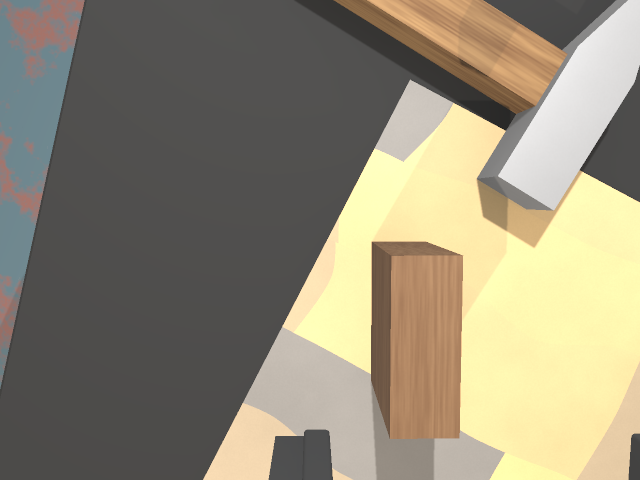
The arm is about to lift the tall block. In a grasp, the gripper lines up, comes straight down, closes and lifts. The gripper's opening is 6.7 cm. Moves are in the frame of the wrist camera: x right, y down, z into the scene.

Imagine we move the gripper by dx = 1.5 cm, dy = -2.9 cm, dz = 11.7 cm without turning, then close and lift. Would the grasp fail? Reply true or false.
false

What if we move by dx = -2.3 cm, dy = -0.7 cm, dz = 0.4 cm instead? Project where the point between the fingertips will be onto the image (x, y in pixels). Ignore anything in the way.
(373, 442)

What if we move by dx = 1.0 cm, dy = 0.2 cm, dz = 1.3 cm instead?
(500, 464)
